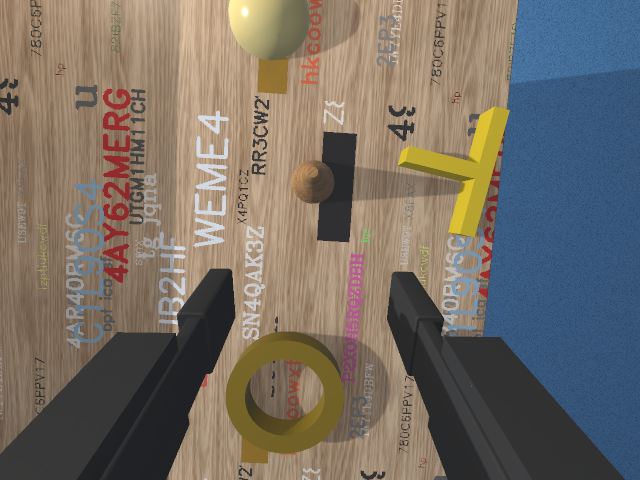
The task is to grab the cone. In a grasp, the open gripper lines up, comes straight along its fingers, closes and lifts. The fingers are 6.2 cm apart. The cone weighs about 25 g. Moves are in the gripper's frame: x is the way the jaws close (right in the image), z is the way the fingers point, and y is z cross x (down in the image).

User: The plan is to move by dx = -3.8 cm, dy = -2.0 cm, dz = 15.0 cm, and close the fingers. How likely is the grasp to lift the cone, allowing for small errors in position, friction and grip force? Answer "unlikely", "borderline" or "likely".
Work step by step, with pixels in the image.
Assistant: Open fingertips: [230, 180] and [306, 182]
Their height above the table: 4.9 cm
Way in: a finger hits the cone at [312, 177].
Answer: unlikely
